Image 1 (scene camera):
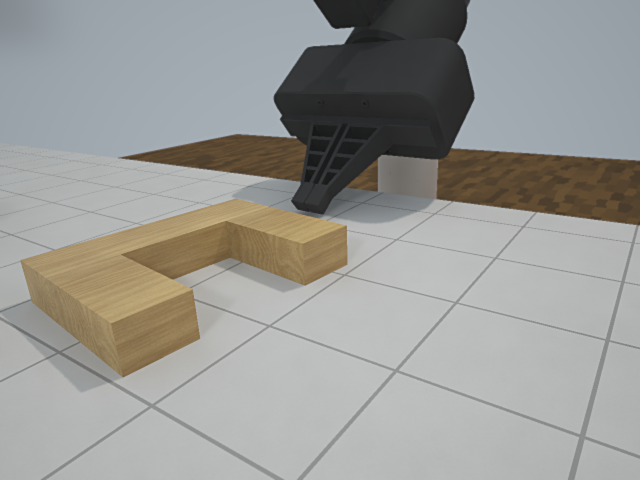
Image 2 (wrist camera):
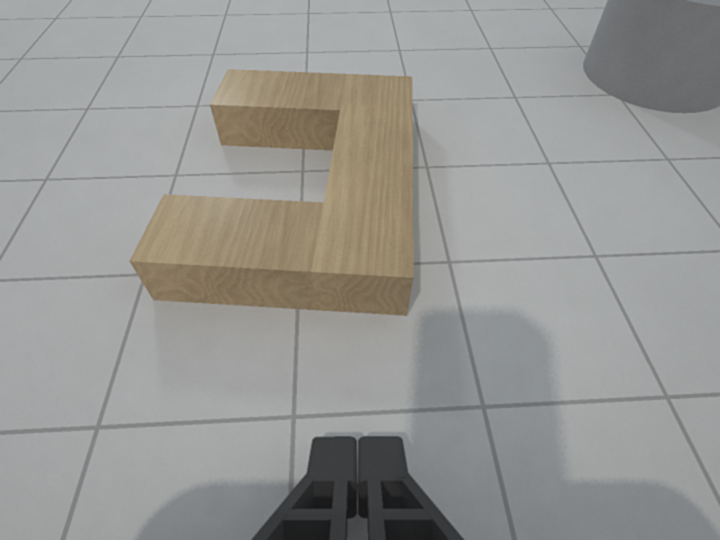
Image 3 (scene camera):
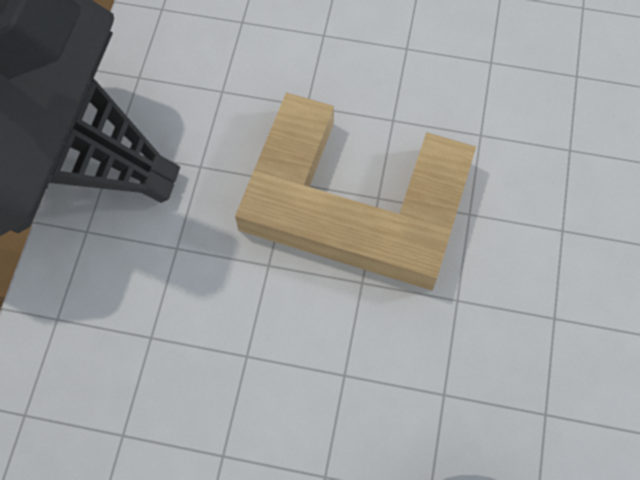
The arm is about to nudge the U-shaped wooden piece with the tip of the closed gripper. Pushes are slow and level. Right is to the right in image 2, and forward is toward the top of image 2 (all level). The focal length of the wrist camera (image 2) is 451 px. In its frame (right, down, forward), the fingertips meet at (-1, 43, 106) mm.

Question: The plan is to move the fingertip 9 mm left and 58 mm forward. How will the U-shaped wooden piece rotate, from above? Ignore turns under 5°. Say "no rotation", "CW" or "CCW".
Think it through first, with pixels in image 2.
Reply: The push goes from (357, 454) to (329, 264).
In image 2, it goes mostly up.
The center of mass is at (319, 172). Projected to the push's height, it's at (320, 182).
The push's line passes through the center of mass.
Pushing up, through the center of mass, slides it with almost no turn.
Answer: no rotation
